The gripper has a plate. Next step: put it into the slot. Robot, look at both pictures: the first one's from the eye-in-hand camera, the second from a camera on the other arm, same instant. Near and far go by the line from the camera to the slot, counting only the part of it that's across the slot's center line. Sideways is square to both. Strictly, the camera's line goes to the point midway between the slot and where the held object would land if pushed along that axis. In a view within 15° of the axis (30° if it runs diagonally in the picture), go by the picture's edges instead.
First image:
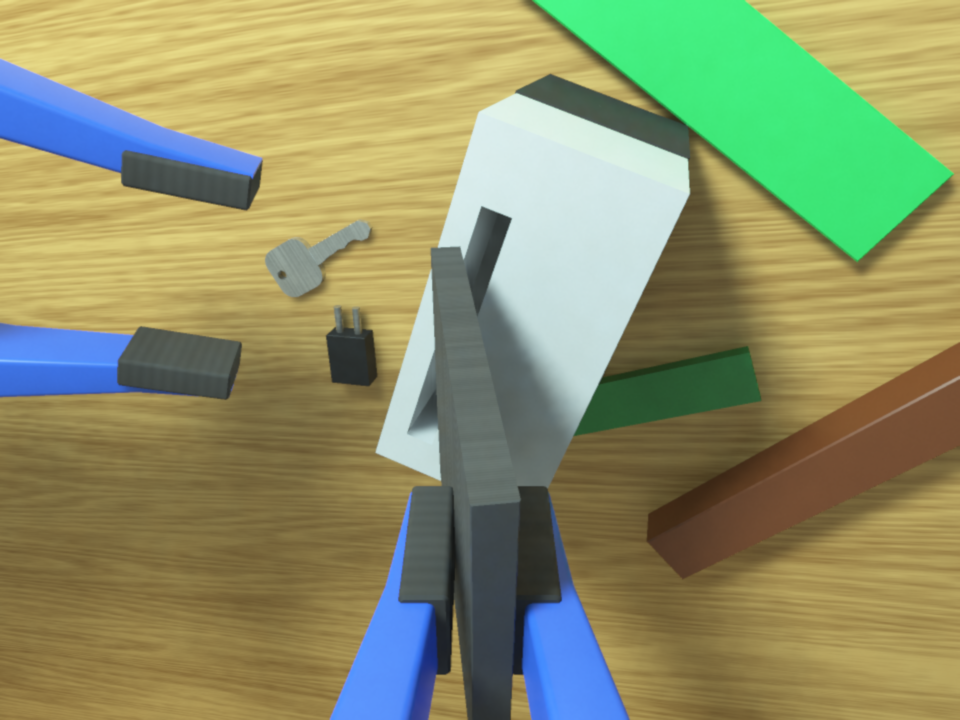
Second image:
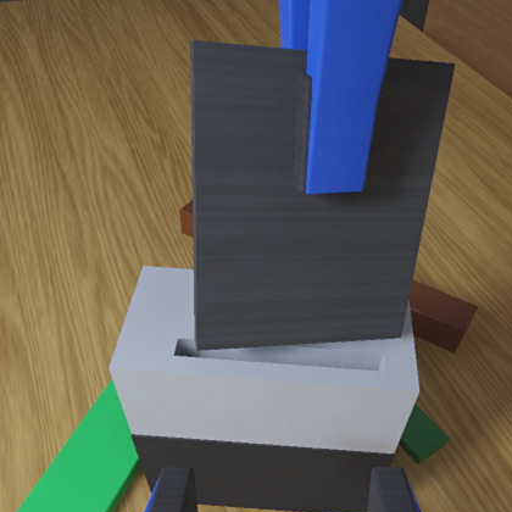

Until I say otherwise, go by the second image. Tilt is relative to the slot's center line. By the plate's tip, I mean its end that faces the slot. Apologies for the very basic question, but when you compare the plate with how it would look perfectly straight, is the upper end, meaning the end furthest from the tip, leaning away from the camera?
Yes
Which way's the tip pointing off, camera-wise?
Toward the camera.
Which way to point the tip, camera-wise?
Away from the camera.
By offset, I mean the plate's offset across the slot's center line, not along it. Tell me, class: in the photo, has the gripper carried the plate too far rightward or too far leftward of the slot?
It has carried it too far rightward.
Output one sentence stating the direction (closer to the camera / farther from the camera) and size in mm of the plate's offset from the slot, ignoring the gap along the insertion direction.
The plate is 2 mm farther from the camera.
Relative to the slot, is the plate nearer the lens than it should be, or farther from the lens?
Farther
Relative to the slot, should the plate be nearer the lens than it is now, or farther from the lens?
Nearer
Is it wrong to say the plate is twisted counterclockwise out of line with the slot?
No
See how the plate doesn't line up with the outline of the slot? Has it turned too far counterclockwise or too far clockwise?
counterclockwise
